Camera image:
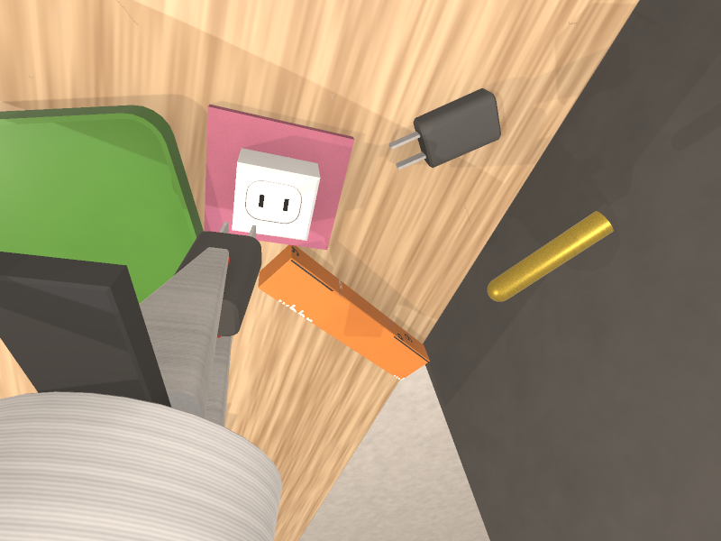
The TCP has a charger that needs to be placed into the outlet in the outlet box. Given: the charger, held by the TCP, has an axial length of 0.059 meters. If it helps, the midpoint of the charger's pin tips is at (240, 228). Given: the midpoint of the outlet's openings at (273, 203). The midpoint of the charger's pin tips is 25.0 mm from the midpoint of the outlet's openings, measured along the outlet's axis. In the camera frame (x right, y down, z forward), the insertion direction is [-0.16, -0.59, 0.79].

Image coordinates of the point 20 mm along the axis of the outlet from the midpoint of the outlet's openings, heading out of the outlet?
(272, 221)
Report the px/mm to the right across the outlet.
2.0
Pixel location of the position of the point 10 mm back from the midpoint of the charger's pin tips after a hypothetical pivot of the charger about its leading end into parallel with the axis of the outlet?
(238, 239)
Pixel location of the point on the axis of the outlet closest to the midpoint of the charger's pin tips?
(272, 226)
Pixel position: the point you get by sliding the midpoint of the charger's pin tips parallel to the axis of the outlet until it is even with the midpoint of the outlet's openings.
(245, 205)
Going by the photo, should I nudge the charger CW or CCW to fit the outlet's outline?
Nudge it 6.9° CW.
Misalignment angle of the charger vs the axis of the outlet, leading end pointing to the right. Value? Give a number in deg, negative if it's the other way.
8.1
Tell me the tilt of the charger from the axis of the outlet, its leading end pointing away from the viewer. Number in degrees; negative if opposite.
-4.8
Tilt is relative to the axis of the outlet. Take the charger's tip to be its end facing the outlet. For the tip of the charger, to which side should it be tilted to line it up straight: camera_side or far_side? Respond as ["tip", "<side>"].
["tip", "far_side"]
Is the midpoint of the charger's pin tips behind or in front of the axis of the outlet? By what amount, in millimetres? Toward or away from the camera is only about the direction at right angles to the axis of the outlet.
3.9 mm behind
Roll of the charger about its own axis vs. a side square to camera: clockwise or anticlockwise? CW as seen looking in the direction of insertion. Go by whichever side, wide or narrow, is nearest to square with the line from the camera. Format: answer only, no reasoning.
anticlockwise
